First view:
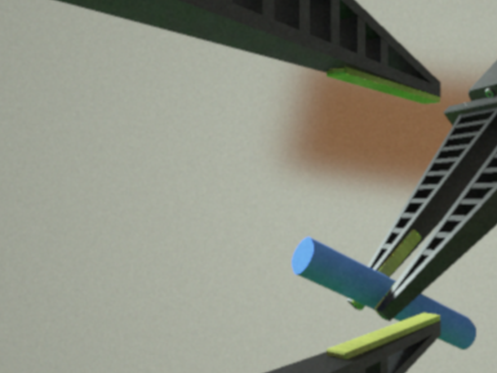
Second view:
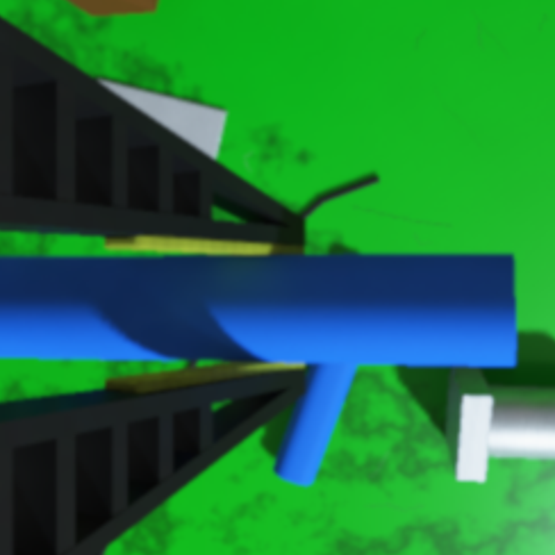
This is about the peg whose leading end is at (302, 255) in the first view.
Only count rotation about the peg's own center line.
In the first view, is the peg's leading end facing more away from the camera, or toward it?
toward
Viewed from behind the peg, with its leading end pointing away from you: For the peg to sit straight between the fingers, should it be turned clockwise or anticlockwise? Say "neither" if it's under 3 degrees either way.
clockwise
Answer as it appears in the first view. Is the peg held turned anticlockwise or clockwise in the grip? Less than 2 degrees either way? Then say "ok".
clockwise
